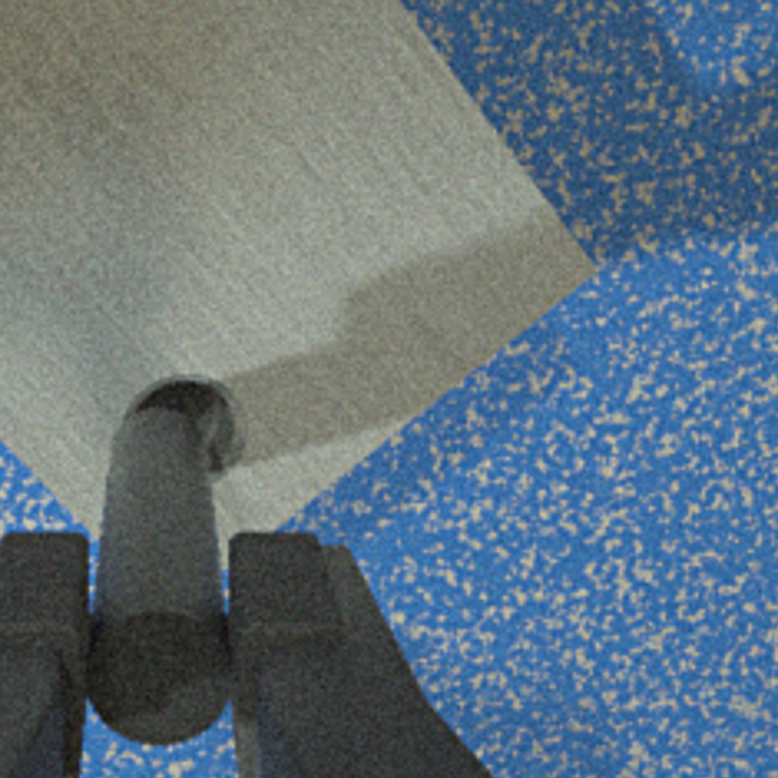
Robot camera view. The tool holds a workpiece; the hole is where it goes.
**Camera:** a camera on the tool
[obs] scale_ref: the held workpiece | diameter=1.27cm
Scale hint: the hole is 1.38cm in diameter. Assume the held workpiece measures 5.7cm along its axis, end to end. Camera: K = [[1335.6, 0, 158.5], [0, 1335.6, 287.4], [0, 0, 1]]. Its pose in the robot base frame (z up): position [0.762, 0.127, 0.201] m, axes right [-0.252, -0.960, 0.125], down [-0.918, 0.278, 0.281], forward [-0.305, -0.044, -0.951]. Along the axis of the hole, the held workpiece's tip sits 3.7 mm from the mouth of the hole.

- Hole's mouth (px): (184, 434)
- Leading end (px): (158, 456)
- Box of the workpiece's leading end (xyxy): [109, 408, 208, 502]
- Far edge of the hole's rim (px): (199, 479)
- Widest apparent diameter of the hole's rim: 105 px
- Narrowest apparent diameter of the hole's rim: 96 px
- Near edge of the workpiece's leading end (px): (143, 410)
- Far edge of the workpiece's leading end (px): (173, 500)
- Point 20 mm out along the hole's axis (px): (209, 500)
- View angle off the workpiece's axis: 19°
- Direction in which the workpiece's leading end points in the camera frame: [0.00, -0.21, 0.98]
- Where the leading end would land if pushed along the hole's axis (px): (155, 444)
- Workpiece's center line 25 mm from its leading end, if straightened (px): (187, 547)

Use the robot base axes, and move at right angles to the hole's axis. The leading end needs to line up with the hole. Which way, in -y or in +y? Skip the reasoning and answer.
-y

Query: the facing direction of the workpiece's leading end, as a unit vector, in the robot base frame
[-0.10, -0.10, -0.99]

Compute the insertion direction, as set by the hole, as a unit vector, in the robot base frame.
[0.00, 0.00, -1.00]

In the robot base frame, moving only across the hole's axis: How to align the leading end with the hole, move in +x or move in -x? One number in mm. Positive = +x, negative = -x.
0.3

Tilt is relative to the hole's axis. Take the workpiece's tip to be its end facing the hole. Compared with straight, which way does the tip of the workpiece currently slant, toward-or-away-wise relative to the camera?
Away from the camera

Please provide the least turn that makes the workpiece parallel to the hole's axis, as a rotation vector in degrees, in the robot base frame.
[6, -6, 0]
